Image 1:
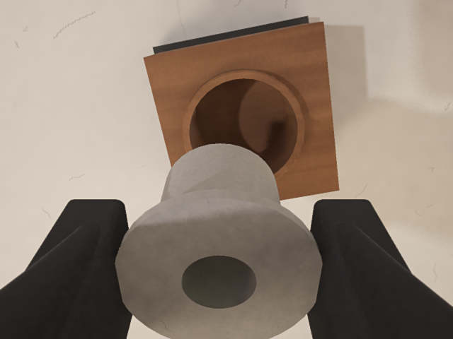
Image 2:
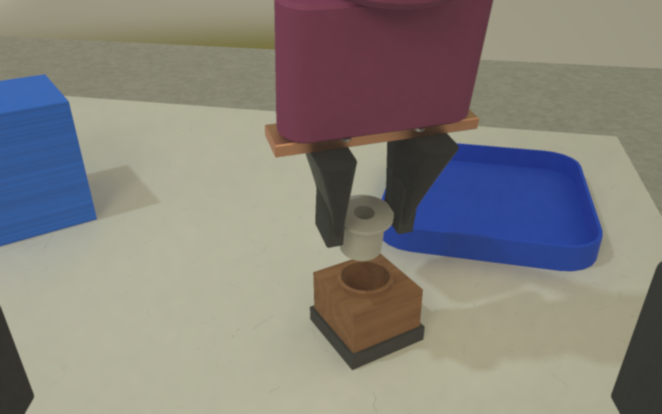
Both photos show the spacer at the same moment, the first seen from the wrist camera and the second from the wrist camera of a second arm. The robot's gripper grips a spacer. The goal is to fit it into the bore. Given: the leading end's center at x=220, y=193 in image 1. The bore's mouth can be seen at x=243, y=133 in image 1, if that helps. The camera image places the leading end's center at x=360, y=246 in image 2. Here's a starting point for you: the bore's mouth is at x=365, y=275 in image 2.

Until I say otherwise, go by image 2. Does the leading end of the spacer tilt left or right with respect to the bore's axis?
left
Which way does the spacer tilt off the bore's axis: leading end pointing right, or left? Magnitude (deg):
4° left
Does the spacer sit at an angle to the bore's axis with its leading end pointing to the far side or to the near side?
far side
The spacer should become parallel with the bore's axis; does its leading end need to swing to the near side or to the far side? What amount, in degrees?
9° to the near side
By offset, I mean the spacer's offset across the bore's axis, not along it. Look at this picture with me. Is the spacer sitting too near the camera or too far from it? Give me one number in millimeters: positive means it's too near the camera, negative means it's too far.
+7.4 mm
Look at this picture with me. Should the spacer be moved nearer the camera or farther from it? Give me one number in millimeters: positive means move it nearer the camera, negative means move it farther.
-7.4 mm
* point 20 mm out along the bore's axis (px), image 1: x=248, y=159
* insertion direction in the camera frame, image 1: [0.00, -0.34, 0.94]
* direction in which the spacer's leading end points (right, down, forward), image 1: [0.00, -0.50, 0.87]
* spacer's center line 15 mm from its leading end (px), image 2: x=362, y=224
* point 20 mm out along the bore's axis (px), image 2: x=366, y=245
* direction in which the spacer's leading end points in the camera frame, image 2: [-0.05, 0.78, 0.62]
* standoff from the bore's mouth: 23.8 mm
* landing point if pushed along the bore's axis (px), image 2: x=359, y=283
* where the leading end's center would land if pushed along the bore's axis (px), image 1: x=221, y=155
